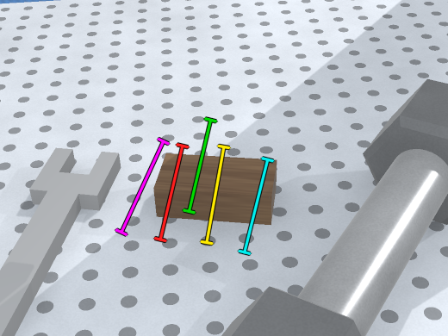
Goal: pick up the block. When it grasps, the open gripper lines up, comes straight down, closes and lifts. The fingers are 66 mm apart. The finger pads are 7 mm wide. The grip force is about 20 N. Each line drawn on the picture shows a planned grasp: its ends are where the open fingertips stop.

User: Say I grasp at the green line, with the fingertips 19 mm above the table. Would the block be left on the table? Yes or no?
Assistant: Yes
